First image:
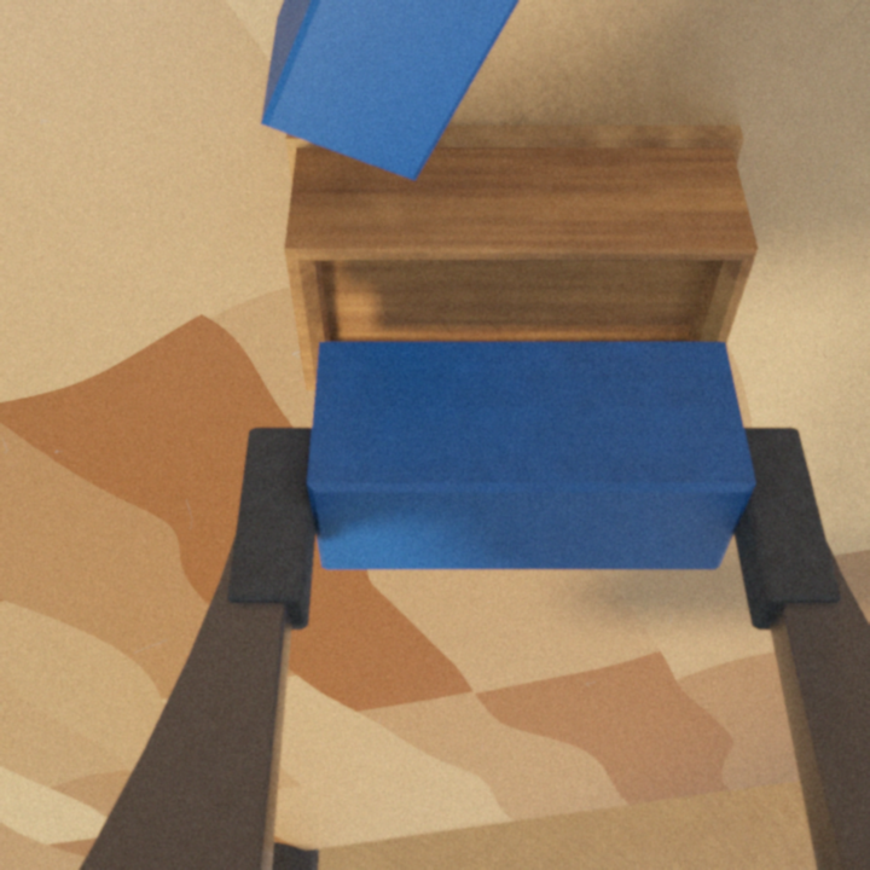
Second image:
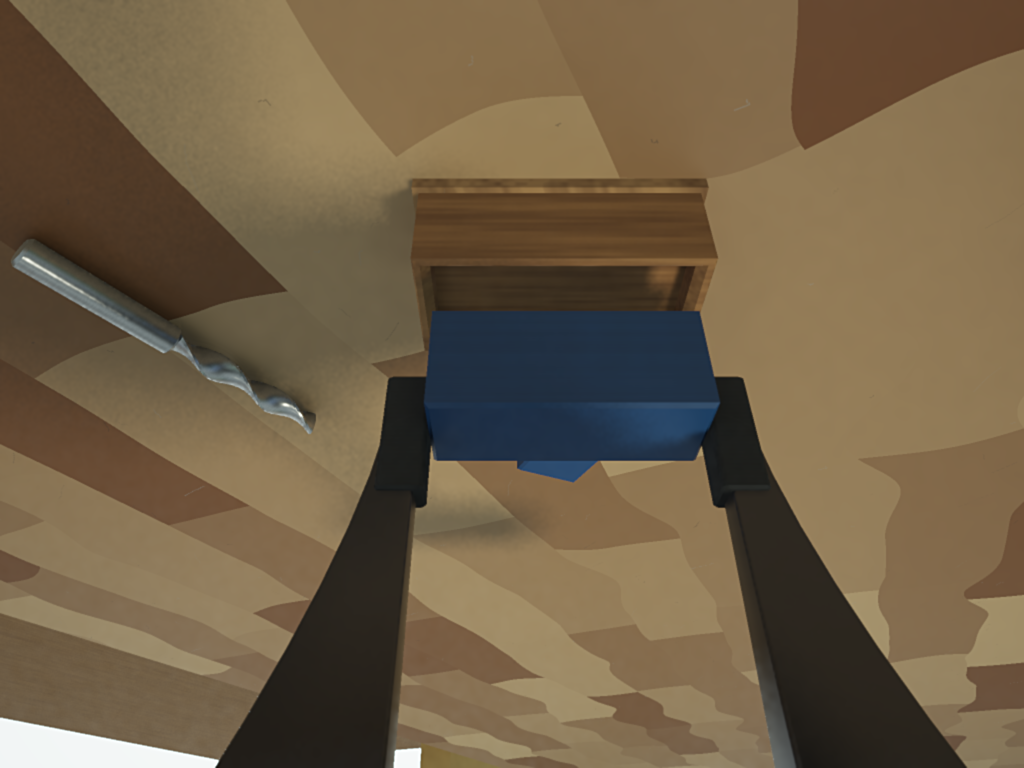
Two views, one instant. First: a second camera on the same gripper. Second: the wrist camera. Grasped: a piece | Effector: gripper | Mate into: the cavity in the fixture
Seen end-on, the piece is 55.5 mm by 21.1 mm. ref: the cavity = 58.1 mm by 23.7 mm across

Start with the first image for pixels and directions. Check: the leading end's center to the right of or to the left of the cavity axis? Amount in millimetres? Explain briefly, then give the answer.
Leading end at (517, 386), cavity at (514, 327)
Gap along the axis ≈ 10.4 mm
Pushed straight in, it lands at (514, 332)
Its miss has a component of 0.8 px left
Scale that way ≈ 6.68 px/mm
Offset = 0.8 / 6.68 = 0.1 mm
=> 0.1 mm left

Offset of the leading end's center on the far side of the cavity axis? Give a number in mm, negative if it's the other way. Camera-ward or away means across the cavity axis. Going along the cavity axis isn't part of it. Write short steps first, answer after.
The first image: leading end at (517, 386), cavity at (514, 327)
The second image: leading end at (562, 340), cavity at (560, 309)
Let g be the gap along the axis, d the offset away from the first image's camera, and s the offset to the right in the first image
s ≈ -0.1 mm
In the first image it looks 8.5 mm out along the axis: 0.74 g + 0.67 d = 8.5
In the second image it looks 6.9 mm out along the axis: 0.74 g - 0.68 d = 6.9
Solving: g = 10.4 mm, d = 1.2 mm
=> +1.2

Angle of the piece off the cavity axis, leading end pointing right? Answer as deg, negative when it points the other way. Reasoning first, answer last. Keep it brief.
Leading end at (517, 386)
20 mm back along its center line: (524, 502)
If it were straight, that would be at (524, 502)
The difference has a component of 0.0 px right
At about 7.5 px/mm, that's 0.0 / 7.5 = 0.0 mm
Its tail end leans asin(0.0 / 20) = 0° that way
=> 0
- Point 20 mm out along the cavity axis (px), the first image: (521, 434)
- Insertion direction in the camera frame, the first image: [0.00, -0.80, 0.60]
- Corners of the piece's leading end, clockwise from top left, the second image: (436, 310), (694, 310), (676, 367), (443, 367)
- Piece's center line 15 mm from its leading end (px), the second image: (565, 396)
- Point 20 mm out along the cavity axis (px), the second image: (564, 378)
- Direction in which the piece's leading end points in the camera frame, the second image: [0.00, -0.80, 0.60]
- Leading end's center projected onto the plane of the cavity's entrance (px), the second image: (560, 305)

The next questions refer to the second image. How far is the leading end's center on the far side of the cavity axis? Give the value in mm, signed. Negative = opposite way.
-1.2

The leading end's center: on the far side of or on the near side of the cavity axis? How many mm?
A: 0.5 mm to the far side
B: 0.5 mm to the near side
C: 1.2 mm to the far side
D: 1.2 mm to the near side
D
